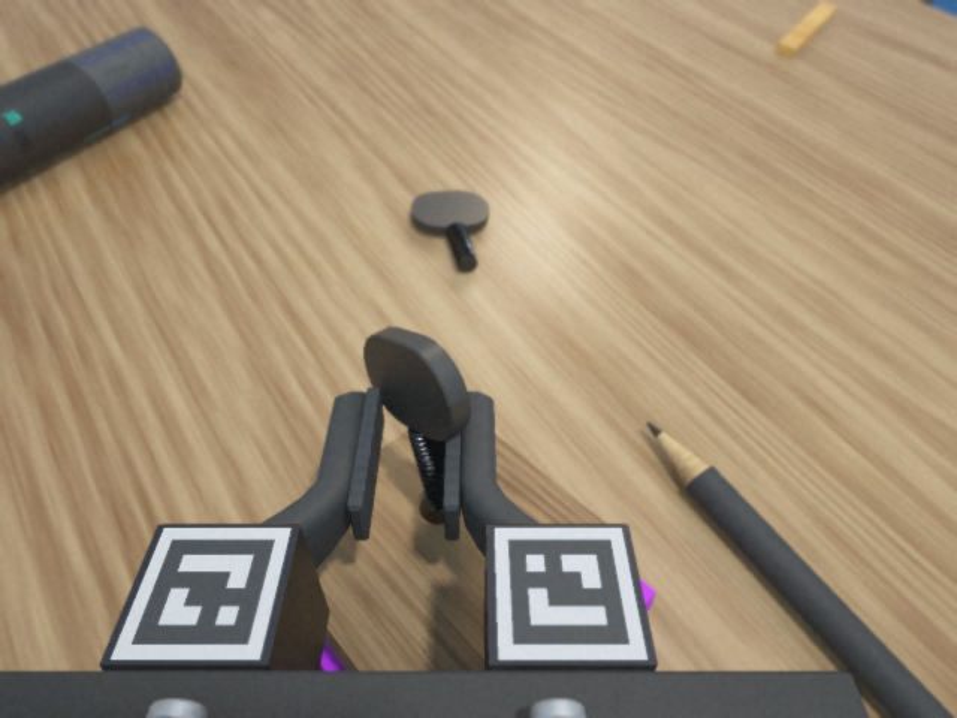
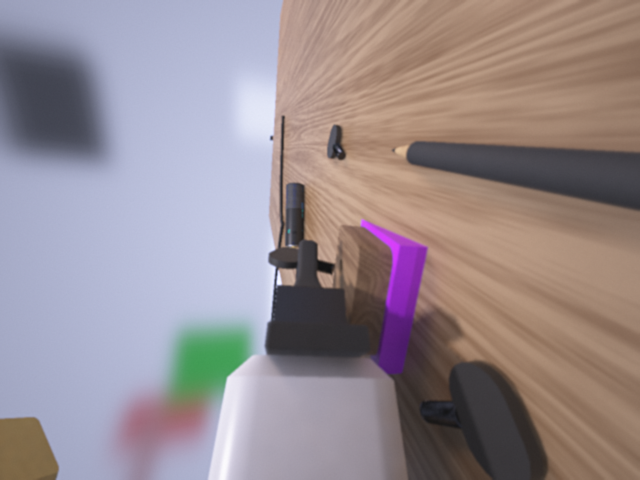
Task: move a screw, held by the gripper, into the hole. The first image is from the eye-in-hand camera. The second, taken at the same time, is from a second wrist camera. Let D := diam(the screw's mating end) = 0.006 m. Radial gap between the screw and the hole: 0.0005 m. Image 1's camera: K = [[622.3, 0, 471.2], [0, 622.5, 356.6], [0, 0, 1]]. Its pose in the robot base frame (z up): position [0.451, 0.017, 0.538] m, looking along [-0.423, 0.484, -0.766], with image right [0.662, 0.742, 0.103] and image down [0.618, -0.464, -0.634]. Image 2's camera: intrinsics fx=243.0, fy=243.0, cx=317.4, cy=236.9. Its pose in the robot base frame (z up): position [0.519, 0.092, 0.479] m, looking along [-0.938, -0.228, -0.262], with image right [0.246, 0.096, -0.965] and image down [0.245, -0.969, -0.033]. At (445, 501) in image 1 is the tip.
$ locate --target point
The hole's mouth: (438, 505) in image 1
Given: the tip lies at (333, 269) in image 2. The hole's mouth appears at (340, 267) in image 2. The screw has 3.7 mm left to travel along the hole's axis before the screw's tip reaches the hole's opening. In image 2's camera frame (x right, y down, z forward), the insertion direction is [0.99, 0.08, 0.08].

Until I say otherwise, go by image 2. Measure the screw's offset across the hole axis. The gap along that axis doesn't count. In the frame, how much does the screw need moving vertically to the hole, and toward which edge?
1 mm, toward the top edge
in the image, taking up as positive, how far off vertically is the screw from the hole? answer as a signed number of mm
-1 mm
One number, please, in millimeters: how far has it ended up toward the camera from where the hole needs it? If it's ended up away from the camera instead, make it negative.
+2 mm
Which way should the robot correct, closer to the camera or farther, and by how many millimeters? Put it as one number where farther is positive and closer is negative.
+2 mm
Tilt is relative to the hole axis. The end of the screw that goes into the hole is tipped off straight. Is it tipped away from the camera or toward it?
toward
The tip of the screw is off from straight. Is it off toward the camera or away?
toward
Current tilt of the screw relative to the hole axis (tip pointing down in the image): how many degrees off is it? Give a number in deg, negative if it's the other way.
11
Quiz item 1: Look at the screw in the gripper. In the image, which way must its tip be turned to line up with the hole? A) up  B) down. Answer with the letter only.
A
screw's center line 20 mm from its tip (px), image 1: (417, 398)
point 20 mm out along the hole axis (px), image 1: (431, 429)
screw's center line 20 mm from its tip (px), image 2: (293, 258)
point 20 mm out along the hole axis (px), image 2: (298, 264)
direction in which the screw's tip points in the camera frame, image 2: [0.95, 0.22, -0.24]
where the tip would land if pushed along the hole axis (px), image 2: (341, 269)
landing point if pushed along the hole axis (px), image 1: (446, 514)
